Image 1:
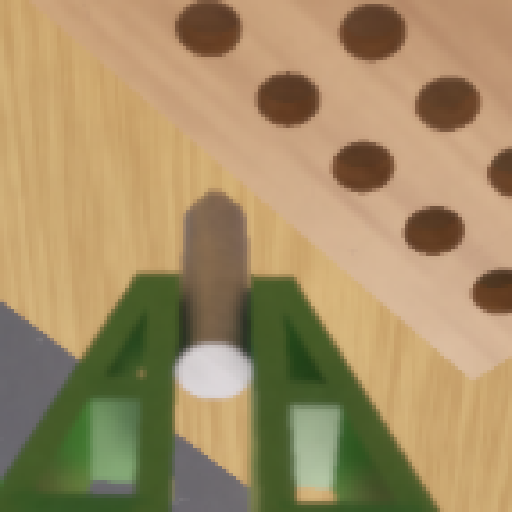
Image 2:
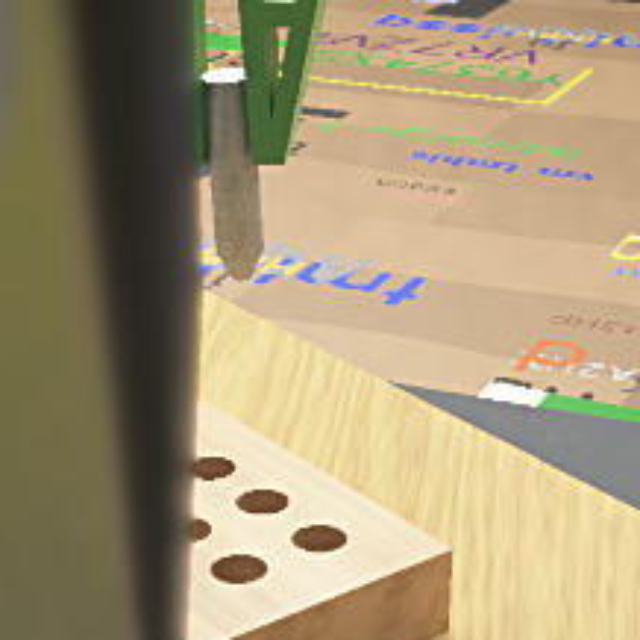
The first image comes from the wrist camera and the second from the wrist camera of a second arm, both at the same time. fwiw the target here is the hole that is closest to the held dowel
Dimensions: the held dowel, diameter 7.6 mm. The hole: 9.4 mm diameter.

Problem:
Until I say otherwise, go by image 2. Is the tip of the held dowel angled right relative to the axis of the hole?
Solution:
Yes
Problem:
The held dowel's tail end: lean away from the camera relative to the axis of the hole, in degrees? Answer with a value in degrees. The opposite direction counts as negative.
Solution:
0
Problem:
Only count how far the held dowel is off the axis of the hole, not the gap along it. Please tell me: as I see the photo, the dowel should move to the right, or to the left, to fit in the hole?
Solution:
To the right
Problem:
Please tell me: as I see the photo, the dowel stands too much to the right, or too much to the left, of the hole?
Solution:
Too much to the left
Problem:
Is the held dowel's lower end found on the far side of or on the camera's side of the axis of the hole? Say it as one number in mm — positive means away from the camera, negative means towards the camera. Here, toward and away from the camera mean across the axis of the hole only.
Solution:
2.6
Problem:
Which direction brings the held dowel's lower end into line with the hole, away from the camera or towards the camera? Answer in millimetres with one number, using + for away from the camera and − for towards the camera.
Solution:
-2.6
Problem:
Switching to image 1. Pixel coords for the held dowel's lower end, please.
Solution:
(215, 200)
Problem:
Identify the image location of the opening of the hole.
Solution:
(209, 28)
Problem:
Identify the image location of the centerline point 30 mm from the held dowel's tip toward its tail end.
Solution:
(214, 368)
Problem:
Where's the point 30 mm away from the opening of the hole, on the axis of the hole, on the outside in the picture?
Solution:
(196, 146)
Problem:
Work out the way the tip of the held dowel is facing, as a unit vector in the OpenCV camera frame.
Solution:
[0.03, -0.58, 0.82]
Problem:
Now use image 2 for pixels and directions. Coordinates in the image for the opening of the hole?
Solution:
(262, 501)
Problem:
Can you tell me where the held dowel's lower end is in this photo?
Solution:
(242, 277)
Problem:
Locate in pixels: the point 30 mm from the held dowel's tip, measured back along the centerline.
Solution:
(227, 79)
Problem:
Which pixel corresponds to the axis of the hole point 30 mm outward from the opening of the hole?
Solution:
(258, 334)
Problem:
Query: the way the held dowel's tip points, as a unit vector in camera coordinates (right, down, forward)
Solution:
[0.06, 0.83, 0.56]
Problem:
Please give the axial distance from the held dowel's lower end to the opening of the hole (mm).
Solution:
38.5 mm
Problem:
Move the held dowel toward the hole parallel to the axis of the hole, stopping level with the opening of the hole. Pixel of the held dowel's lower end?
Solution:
(248, 495)
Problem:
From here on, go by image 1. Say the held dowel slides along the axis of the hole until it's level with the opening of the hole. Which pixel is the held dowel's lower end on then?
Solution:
(228, 42)
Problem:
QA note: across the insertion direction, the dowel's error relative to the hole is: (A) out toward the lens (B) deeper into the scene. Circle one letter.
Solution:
B
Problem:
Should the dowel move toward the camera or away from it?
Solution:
toward
